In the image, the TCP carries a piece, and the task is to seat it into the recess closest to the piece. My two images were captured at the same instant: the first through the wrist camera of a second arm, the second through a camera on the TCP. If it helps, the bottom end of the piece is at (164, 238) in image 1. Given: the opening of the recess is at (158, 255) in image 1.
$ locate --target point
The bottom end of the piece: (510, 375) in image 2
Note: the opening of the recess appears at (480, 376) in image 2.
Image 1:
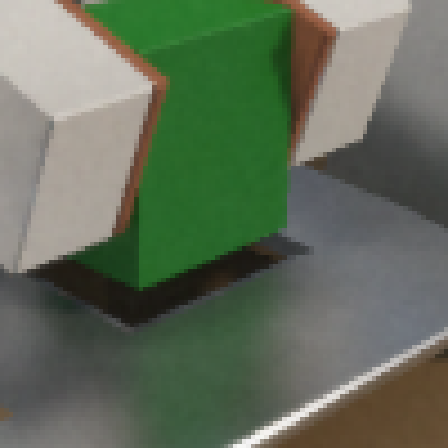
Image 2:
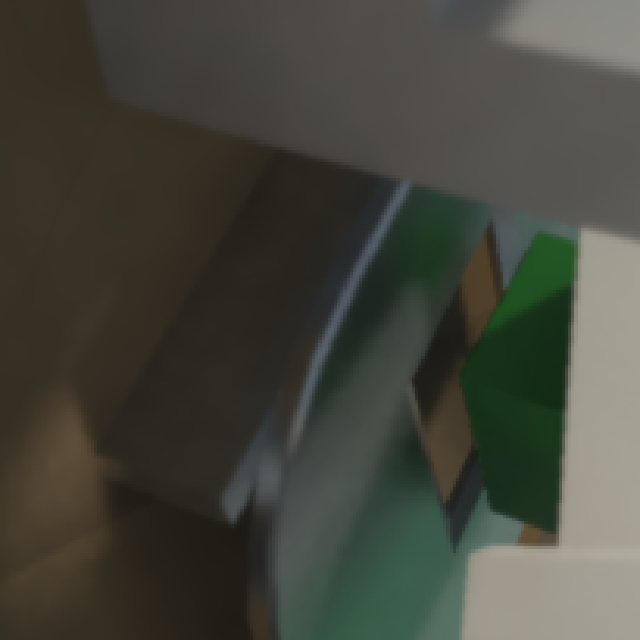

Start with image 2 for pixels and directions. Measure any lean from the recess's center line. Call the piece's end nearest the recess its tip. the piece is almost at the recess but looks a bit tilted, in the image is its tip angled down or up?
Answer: its tip is angled up.

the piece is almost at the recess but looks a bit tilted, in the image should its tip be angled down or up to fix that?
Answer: its tip should be angled down.
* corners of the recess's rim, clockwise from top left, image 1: (23, 260), (180, 200), (289, 250), (132, 319)
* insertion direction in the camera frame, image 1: [-0.08, 0.93, 0.35]
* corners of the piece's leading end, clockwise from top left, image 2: (536, 229), (556, 375), (487, 510), (455, 376)
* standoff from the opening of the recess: 2.2 mm
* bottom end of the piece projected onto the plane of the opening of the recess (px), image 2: (484, 368)
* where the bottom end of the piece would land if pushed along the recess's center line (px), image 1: (163, 258)
